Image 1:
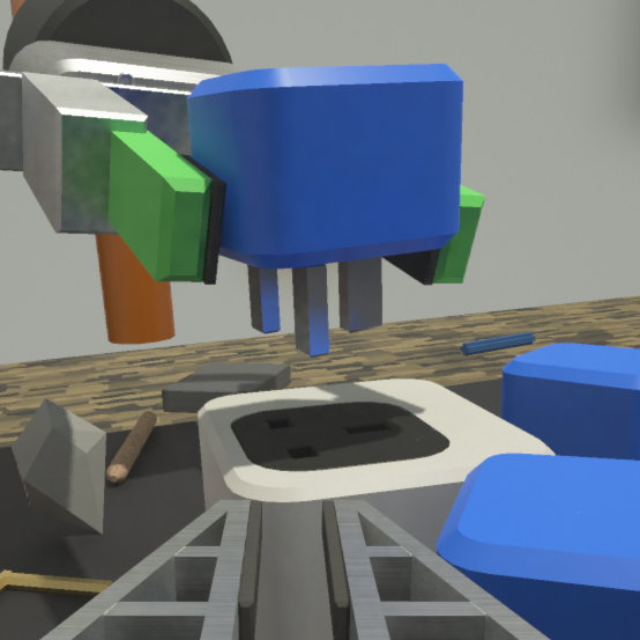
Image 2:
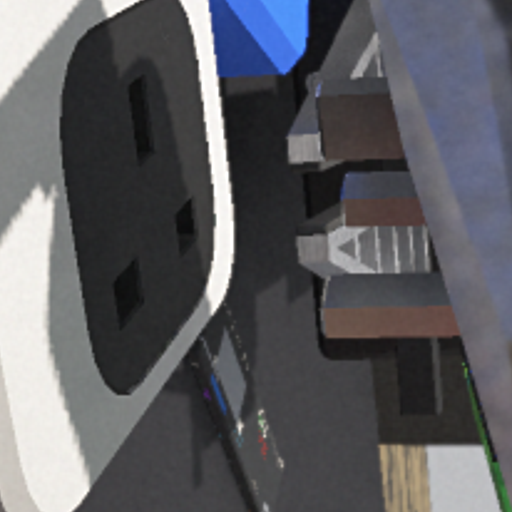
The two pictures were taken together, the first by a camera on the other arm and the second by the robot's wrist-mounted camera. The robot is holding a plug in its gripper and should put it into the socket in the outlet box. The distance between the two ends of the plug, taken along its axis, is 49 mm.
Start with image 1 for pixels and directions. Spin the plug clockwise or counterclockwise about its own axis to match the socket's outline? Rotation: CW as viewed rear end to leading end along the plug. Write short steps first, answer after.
Across its leading end, its midline runs from (278, 342) to (377, 326)
Matched to the socket, that would run from (275, 339) to (382, 328)
So it's rolled about 13° counterclockwise
Answer: Clockwise

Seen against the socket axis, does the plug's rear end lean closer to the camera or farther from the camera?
Closer

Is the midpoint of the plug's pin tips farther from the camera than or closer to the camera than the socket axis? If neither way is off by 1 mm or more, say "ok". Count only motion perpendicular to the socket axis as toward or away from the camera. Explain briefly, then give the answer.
Image 1: leading end at (329, 334), socket at (333, 431)
Image 2: leading end at (326, 179), socket at (149, 181)
Let g be the gap along the axis, d the offset away from image 1's camera, and s the offset to the right in image 1
s ≈ -0.2 mm
In image 1 it looks 20.1 mm out along the axis: 0.96 g + 0.28 d = 20.1
In image 2 it looks 19.8 mm out along the axis: 0.94 g - 0.34 d - 0.02 s = 19.8
Solving: g = 21.0 mm, d = -0.2 mm
Answer: ok
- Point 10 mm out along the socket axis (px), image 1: (332, 386)
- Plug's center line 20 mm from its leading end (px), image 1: (326, 234)
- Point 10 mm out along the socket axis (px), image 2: (232, 179)
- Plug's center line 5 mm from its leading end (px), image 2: (370, 177)
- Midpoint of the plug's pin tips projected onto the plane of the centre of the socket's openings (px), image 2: (150, 183)
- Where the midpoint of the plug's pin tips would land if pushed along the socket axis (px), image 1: (332, 431)

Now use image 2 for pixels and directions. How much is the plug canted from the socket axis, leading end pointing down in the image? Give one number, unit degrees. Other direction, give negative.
0
